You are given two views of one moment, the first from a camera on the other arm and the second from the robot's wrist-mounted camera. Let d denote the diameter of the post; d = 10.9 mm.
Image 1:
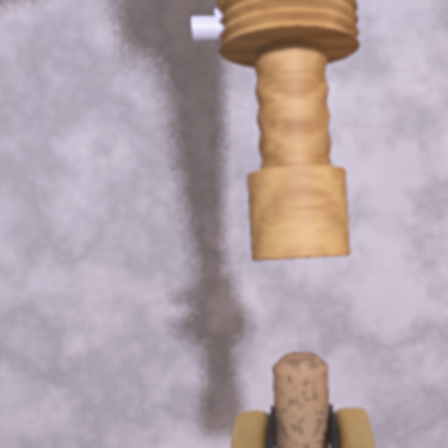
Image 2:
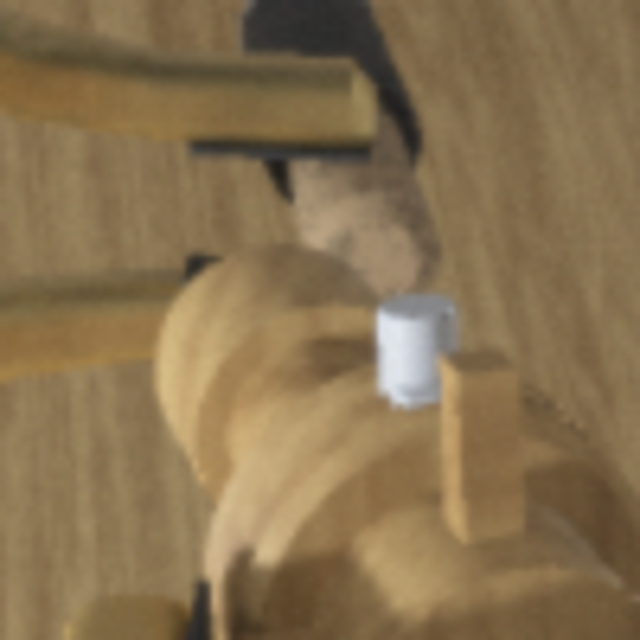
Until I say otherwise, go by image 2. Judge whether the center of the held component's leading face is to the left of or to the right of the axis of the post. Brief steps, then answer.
Leading end at [273, 358], post at [376, 262]
Gap along the axis ≈ 21.1 mm
Pushed straight on, it lands at [260, 269]
Its miss has a component of 115.1 px to the left
Scale that way ≈ 12.45 px/mm
Offset = 115.1 / 12.45 = 9.2 mm
Answer: left

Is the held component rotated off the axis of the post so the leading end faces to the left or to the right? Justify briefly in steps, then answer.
Leading end at [273, 358]
30 mm back along its center line: [382, 514]
If it were straight, that would be at [298, 526]
The difference has a component of 84.3 px to the right
At about 16.48 px/mm, that's 84.3 / 16.48 = 5.1 mm
Its back end leans asin(5.1 / 30) = 10° that way, so its leading end points to the left
Answer: left

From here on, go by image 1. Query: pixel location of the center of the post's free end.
[299, 356]

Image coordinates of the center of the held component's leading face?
[301, 258]

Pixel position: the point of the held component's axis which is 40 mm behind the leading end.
[288, 29]

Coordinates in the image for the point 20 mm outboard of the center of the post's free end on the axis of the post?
[296, 255]

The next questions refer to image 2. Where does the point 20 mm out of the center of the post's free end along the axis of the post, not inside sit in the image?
[401, 345]

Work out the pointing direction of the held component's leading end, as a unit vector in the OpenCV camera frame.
[-0.26, -0.23, 0.94]

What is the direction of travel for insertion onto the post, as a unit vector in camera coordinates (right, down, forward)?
[-0.09, -0.25, 0.96]

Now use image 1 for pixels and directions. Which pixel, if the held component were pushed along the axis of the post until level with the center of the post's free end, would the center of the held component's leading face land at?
[304, 372]

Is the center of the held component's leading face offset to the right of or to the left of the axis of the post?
right

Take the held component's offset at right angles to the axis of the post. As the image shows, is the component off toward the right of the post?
Yes

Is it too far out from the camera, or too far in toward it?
Too far in toward the camera, 9.3 mm.

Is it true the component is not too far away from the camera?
Yes

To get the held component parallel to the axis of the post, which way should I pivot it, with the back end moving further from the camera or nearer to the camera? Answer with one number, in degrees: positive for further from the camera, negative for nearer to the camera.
-10
